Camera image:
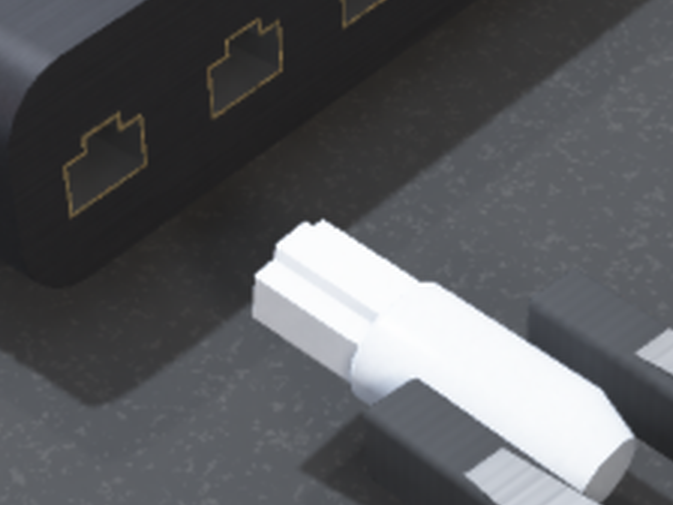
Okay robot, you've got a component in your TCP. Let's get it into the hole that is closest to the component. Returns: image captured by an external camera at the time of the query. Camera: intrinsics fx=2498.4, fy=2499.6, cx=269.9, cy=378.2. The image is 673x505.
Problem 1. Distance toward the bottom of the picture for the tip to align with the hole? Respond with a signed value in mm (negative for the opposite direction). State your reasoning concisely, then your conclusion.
Tip at [286, 267], hole at [106, 165]
Gap along the axis ≈ 28.9 mm
Pushed straight in, it lands at [105, 164]
Its miss has a component of 0.1 px toward the top of the picture
Scale that way ≈ 8.54 px/mm
Offset = 0.1 / 8.54 = 0.0 mm
Answer: 0.0
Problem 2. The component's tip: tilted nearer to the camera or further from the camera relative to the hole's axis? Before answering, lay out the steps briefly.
Tip at [286, 267]
30 mm back along its center line: [501, 409]
If it were straight, that would be at [496, 386]
The difference has a component of 17.8 px further from the camera
At about 4.24 px/mm, that's 17.8 / 4.24 = 4.2 mm
Its back end leans asin(4.2 / 30) = 8° that way, so its tip points nearer to the camera
Answer: Nearer
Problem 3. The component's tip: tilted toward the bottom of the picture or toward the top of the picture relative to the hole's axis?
Up
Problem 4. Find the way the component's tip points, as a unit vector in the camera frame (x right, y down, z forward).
[-0.76, -0.52, 0.39]
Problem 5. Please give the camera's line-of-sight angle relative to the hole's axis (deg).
53
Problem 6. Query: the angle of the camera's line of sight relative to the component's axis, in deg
66
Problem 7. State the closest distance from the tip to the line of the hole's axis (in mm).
0.2
